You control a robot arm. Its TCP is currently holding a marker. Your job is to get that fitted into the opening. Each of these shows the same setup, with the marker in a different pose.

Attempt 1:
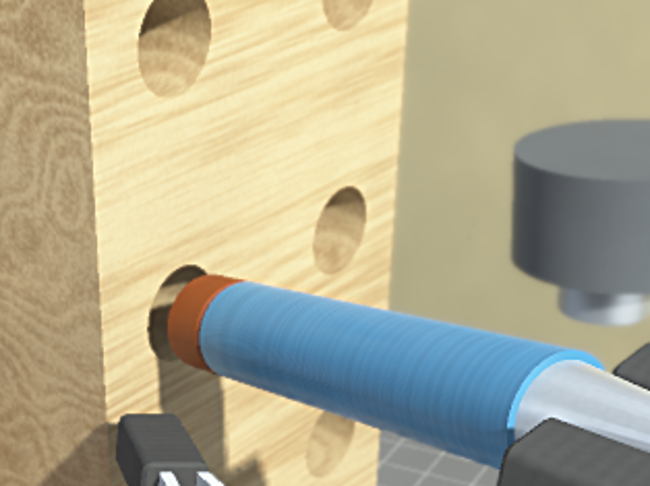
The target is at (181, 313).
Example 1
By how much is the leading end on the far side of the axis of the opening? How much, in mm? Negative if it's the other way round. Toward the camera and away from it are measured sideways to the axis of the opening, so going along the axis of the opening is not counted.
0.0
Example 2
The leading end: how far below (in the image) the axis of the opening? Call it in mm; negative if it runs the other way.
0.0
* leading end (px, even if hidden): (203, 320)
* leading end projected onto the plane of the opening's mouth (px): (181, 313)
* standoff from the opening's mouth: 4.2 mm

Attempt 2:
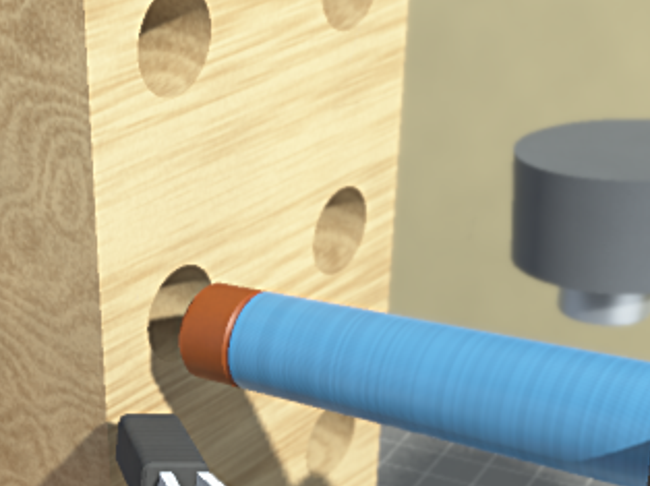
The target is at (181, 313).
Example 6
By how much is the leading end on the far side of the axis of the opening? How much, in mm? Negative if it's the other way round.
-2.5
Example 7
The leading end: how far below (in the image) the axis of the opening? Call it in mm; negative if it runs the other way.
1.2
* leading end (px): (204, 329)
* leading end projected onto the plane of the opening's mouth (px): (168, 318)
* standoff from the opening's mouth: 6.5 mm

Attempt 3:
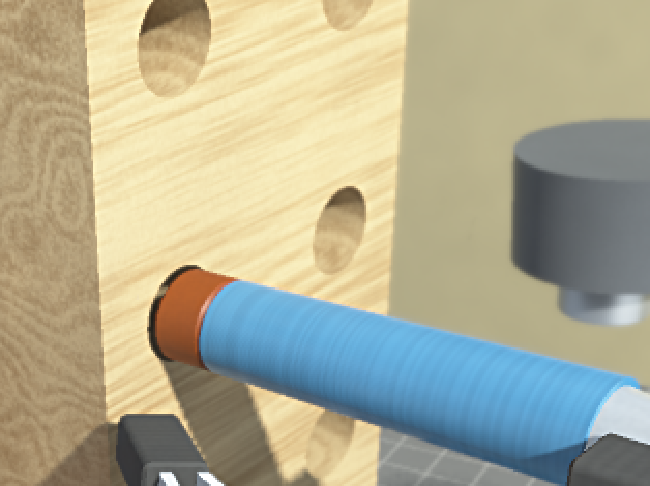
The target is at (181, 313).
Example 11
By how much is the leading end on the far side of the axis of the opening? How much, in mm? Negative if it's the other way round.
0.0
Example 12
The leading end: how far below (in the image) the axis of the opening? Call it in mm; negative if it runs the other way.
-0.1
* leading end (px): (182, 313)
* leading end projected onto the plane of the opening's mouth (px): (181, 313)
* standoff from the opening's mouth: 0.2 mm

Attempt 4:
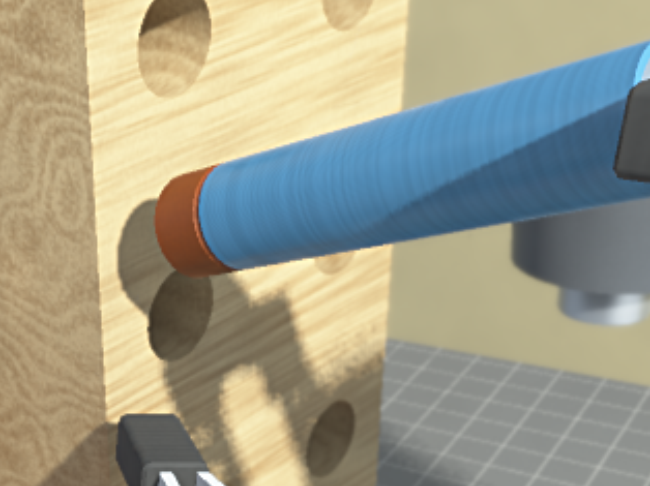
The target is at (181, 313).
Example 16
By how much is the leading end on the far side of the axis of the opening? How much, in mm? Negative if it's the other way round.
-16.6
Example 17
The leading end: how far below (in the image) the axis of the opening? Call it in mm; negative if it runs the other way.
-11.7
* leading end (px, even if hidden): (188, 227)
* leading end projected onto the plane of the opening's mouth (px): (134, 214)
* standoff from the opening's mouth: 9.2 mm

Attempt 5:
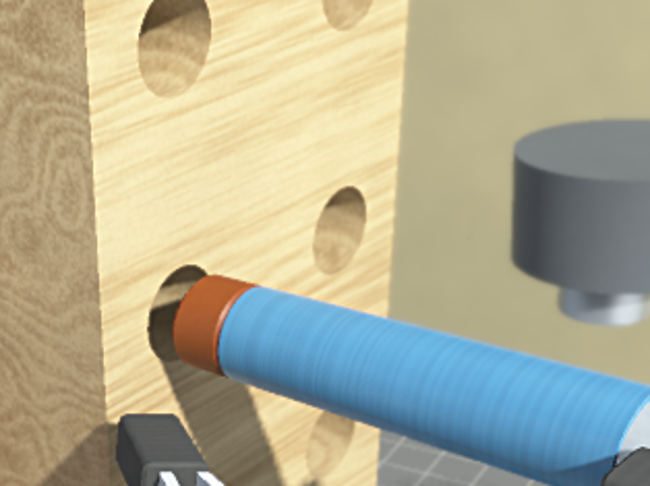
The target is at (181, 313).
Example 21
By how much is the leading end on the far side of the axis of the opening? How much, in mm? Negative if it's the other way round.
0.0
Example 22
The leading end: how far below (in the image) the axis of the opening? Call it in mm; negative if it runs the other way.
0.0
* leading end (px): (199, 319)
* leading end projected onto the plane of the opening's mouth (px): (181, 313)
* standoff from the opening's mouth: 3.4 mm

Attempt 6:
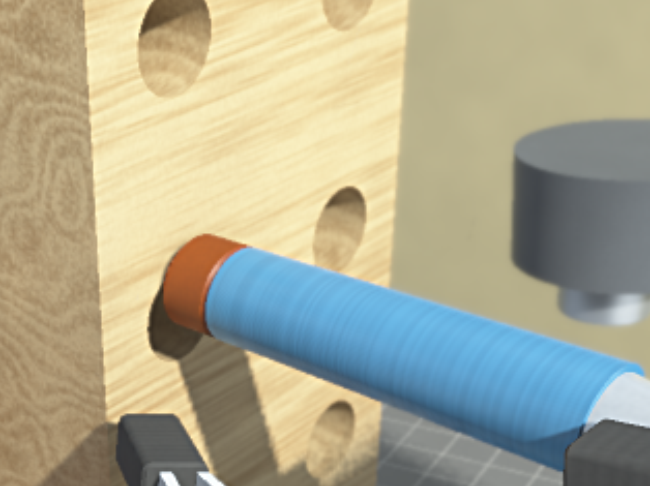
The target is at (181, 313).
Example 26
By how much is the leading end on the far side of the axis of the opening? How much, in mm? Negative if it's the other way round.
-1.0
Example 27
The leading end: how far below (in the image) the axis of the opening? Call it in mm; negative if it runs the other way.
-5.3
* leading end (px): (191, 278)
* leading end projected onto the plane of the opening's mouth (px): (188, 277)
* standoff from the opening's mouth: 0.5 mm

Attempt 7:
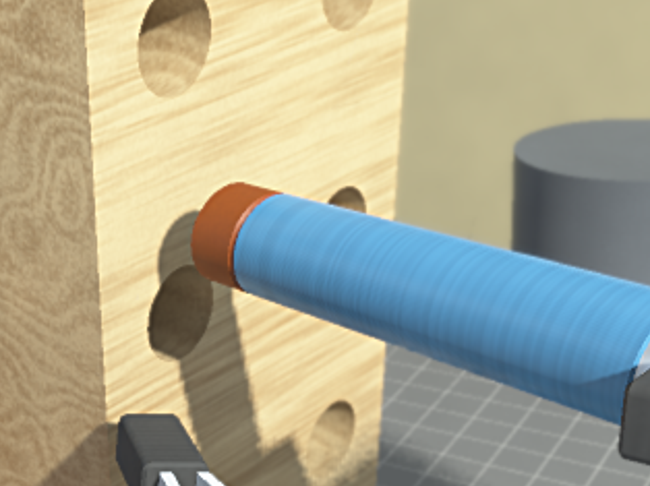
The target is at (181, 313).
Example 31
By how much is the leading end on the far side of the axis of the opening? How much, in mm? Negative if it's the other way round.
-7.3
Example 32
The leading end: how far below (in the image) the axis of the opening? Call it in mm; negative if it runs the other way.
-12.7
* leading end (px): (223, 230)
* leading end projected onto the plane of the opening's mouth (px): (176, 220)
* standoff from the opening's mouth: 8.0 mm
